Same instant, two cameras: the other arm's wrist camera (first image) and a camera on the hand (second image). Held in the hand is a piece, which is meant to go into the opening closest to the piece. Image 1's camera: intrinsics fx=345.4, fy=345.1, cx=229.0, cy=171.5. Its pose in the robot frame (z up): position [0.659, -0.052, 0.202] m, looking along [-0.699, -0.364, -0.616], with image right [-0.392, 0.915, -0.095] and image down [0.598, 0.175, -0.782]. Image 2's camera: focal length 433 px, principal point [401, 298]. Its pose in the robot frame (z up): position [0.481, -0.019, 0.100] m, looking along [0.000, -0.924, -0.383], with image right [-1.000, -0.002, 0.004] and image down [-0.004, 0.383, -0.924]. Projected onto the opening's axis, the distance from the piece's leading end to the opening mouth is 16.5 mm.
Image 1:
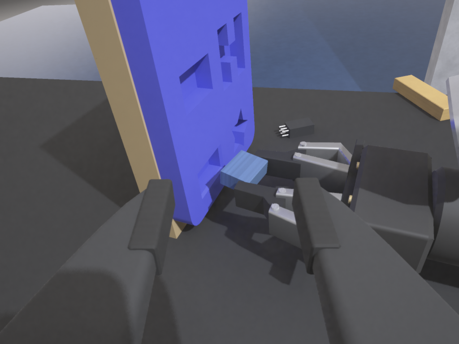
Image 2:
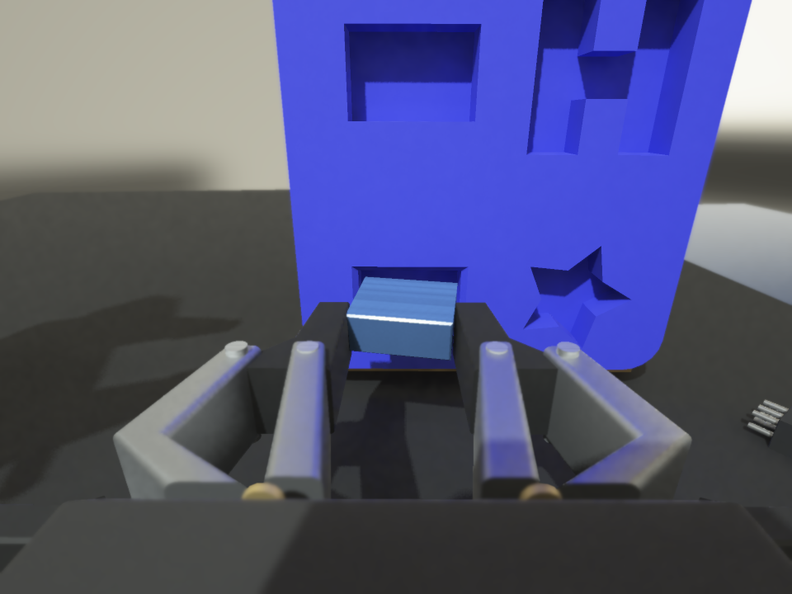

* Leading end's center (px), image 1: [230, 166]
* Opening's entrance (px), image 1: [211, 170]
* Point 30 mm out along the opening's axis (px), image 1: [248, 177]
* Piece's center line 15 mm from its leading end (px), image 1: [248, 173]
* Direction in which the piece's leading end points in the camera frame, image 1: [-0.84, -0.37, 0.39]
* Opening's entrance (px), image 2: [409, 298]
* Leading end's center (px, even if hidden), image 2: [410, 296]
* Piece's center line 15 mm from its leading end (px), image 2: [403, 322]
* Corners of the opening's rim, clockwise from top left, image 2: [357, 272], [462, 272], [458, 324], [359, 323]
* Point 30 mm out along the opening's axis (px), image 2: [410, 338]
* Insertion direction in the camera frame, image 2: [0.00, -0.38, 0.92]
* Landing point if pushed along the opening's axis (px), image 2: [410, 278]
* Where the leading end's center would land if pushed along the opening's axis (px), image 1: [210, 162]
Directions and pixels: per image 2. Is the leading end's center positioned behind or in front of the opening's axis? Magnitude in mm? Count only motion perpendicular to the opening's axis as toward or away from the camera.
8 mm in front
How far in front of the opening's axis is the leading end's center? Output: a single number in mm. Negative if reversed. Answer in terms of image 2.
8
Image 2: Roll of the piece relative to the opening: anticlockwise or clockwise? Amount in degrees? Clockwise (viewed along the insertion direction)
0°
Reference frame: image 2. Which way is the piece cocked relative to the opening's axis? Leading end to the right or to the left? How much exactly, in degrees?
10° right
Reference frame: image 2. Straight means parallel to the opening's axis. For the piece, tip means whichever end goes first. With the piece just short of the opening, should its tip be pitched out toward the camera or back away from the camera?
Back away from the camera
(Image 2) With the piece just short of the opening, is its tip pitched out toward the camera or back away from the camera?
Out toward the camera
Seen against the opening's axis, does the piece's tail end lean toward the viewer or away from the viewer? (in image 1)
Toward
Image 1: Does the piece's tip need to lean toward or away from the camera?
It needs to lean toward the camera.
